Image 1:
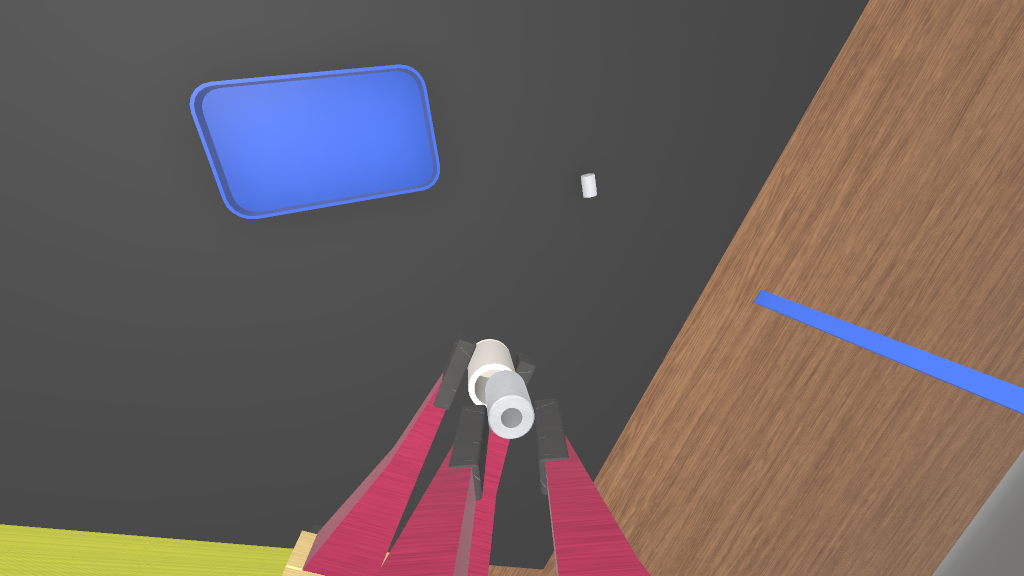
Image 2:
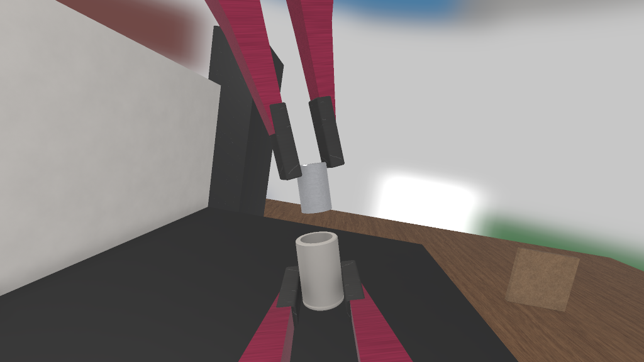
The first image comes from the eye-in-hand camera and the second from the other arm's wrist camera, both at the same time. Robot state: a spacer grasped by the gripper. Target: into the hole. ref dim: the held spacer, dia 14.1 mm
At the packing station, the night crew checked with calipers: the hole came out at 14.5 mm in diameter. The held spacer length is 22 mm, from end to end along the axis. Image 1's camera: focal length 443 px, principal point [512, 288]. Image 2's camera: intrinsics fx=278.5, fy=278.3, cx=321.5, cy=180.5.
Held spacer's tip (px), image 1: [505, 389]
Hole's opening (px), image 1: [493, 387]
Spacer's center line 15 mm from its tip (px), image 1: [509, 408]
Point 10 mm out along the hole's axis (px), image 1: [495, 400]
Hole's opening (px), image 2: [316, 237]
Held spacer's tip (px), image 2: [316, 210]
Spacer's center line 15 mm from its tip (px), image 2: [312, 178]
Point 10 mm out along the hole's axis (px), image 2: [313, 216]
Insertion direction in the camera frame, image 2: [0.11, 0.99, 0.11]
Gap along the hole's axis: 11.4 mm
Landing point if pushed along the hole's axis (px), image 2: [319, 233]
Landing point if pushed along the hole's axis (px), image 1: [502, 376]
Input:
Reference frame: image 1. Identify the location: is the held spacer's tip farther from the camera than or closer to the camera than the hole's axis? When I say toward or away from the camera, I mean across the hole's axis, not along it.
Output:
Closer
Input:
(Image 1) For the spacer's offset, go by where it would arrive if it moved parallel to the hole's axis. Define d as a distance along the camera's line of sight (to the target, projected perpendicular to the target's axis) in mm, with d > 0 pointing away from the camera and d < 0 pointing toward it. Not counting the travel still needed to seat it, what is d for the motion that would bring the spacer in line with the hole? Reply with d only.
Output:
3.9
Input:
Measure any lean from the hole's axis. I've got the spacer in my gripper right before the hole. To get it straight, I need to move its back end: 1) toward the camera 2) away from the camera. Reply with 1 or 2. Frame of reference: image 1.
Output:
2
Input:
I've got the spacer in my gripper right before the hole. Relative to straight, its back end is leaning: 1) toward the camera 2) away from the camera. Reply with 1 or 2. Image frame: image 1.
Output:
1
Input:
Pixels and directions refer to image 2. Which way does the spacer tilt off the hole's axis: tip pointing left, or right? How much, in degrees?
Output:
1 degree right
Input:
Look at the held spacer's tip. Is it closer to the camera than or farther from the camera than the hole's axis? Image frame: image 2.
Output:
Farther
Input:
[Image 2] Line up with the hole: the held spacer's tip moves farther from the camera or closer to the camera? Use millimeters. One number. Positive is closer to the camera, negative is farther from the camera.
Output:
5.4
